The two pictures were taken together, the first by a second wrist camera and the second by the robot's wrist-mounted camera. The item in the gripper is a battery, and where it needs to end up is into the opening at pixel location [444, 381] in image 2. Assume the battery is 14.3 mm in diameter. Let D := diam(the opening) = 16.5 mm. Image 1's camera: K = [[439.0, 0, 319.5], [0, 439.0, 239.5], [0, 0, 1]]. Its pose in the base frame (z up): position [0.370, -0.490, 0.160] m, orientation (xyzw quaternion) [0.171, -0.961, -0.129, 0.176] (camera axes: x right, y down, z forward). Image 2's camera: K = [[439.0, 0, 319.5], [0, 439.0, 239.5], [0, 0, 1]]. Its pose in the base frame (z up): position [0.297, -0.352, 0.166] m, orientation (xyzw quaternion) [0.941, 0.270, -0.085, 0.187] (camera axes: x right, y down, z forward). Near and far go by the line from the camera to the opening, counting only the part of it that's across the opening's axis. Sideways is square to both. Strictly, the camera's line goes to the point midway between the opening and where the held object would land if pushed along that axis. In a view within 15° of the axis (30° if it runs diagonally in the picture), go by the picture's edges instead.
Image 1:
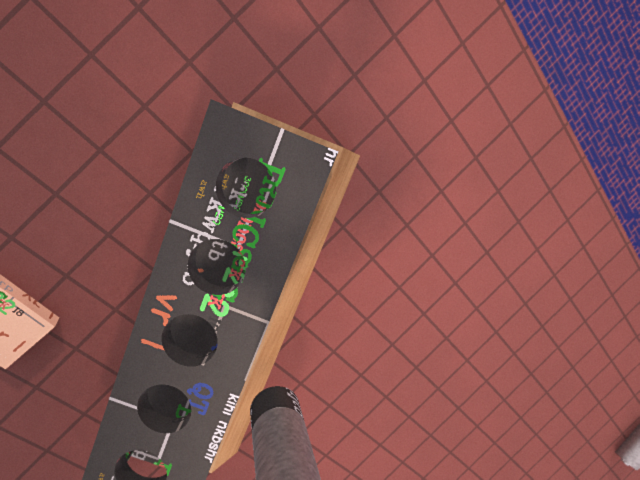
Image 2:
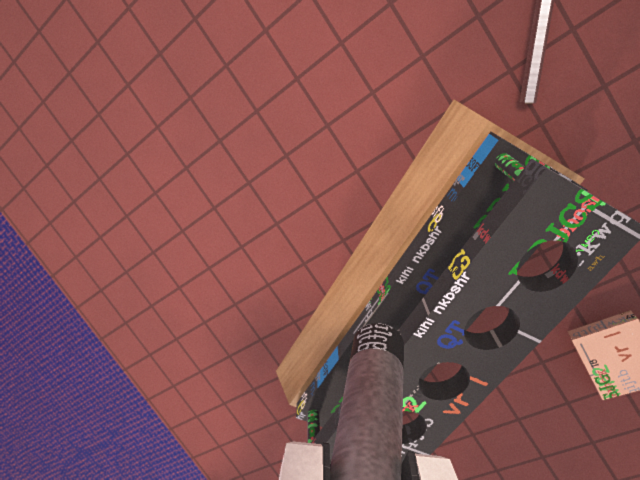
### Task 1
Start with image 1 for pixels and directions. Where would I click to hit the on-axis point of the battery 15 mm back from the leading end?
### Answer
[280, 441]
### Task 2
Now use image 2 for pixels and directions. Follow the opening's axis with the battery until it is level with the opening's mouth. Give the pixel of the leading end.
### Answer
[375, 330]
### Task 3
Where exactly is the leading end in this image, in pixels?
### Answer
[378, 343]
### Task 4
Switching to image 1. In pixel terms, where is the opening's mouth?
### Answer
[189, 340]
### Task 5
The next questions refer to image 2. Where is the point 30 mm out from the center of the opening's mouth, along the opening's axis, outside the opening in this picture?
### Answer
[476, 468]
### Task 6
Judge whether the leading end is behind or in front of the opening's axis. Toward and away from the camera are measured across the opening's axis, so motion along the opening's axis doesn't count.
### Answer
In front
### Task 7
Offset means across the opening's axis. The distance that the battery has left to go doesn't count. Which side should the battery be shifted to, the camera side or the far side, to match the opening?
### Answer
The far side, 27.1 mm.
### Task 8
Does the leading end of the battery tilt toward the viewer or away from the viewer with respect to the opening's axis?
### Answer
Away
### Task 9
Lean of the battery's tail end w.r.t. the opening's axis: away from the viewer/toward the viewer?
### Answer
Toward
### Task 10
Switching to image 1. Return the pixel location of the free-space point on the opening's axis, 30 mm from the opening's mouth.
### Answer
[150, 396]
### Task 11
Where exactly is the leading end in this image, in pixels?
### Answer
[274, 407]
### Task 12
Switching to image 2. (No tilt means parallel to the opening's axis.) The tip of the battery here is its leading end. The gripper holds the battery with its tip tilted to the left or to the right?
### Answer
The tip is tilted to the right.
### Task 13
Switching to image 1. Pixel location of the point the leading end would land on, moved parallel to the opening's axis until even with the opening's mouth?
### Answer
[276, 397]
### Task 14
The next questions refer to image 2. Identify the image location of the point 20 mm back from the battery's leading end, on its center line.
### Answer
[373, 395]
